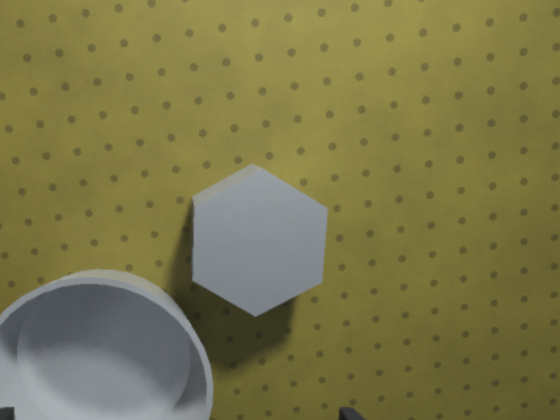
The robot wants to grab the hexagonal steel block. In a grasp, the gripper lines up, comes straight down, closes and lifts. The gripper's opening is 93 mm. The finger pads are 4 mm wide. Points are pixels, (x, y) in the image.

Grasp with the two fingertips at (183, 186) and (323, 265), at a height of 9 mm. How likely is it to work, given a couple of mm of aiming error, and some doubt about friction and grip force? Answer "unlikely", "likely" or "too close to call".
too close to call
